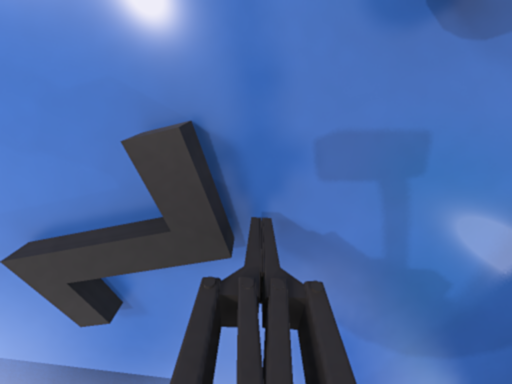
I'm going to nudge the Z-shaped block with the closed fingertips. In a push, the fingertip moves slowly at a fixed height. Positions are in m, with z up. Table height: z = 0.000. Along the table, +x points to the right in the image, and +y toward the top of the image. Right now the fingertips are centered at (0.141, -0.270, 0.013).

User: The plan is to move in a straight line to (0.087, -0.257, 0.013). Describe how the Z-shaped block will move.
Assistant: It slides, and turns counterclockwise by about 10° (seen from above).

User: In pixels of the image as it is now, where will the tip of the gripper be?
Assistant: (171, 215)

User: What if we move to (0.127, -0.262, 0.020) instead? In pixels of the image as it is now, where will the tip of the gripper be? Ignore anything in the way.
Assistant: (236, 229)

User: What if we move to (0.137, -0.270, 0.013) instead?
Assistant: (254, 232)

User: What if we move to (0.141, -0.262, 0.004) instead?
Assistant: (260, 213)

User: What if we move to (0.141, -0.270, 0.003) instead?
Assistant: (260, 222)

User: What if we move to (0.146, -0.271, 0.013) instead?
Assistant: (268, 233)

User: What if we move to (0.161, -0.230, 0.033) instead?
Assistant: (306, 192)
